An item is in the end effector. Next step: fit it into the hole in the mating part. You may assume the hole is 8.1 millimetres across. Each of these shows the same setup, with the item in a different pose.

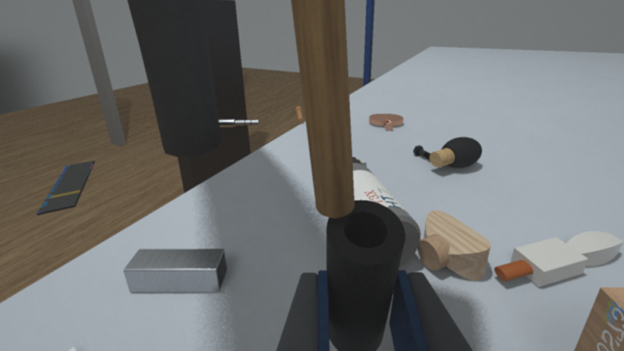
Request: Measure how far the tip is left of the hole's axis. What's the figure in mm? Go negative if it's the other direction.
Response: +5.8

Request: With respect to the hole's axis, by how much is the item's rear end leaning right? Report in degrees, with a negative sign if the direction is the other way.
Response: -5

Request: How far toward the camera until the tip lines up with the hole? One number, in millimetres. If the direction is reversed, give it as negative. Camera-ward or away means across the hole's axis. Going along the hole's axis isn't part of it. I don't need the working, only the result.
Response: +1.9

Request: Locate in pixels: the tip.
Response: (335, 207)

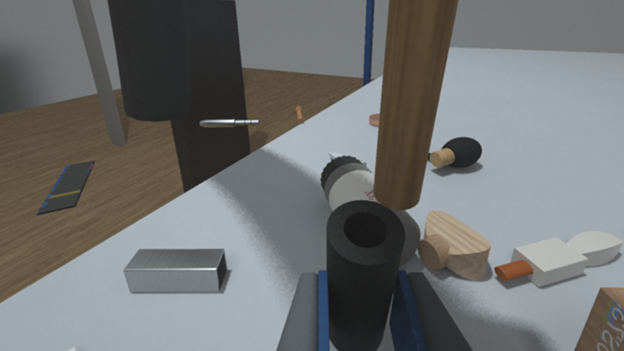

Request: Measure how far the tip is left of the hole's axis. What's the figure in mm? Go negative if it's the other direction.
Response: -4.3

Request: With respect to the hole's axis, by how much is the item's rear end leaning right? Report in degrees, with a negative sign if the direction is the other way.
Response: -2

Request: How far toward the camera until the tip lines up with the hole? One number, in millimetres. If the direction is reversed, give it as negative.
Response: -0.9

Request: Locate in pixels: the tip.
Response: (395, 196)

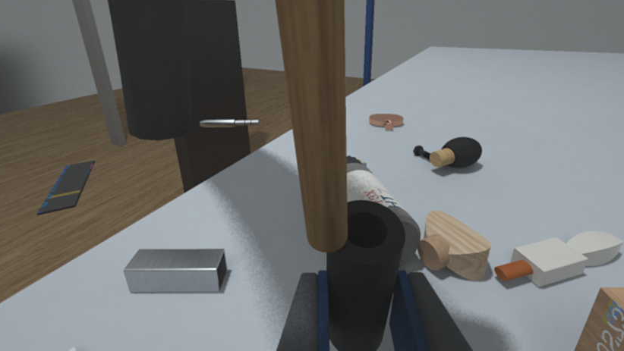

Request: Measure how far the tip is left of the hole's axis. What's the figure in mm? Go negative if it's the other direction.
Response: +6.8

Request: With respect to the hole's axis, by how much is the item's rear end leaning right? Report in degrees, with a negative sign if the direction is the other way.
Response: -3

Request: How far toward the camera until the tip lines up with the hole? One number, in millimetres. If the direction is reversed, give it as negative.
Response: -2.8

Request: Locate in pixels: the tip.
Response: (327, 237)

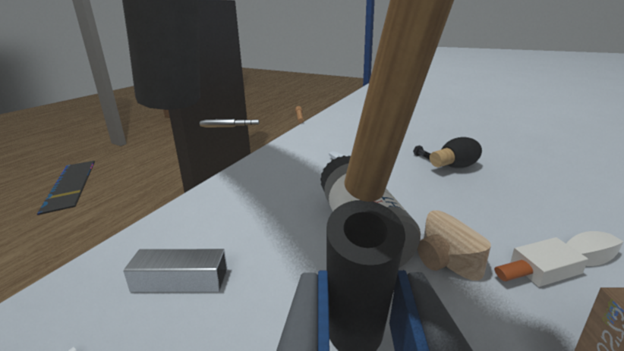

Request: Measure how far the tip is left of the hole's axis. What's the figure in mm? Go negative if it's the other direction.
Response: +1.1

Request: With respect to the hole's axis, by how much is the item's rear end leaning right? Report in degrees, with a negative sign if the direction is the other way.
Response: +8

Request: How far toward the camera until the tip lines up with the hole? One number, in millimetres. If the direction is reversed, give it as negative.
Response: +2.8

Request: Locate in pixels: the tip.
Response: (363, 189)

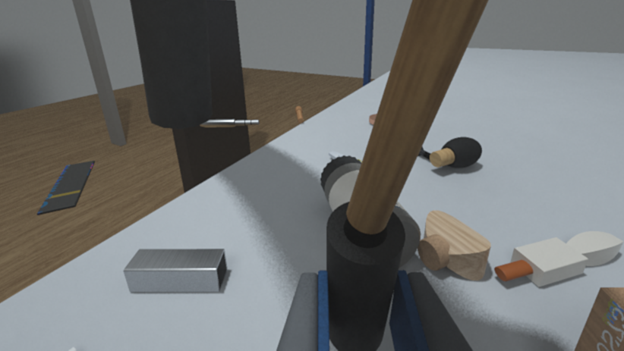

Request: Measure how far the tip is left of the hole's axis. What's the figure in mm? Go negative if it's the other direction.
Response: +0.1

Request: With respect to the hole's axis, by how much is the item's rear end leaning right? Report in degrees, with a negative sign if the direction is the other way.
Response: +9

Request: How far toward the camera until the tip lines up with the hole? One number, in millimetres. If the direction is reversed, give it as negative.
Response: -0.2

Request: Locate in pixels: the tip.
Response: (365, 218)

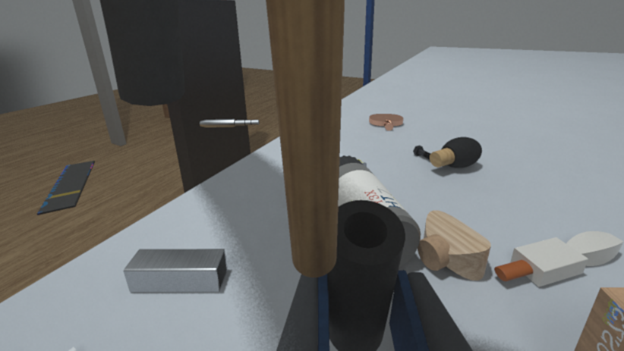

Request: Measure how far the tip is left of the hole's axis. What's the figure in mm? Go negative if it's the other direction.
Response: +8.6

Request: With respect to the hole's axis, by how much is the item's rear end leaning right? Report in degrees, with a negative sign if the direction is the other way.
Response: 0

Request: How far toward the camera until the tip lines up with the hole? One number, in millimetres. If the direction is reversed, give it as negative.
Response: -7.7

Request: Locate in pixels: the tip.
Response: (314, 259)
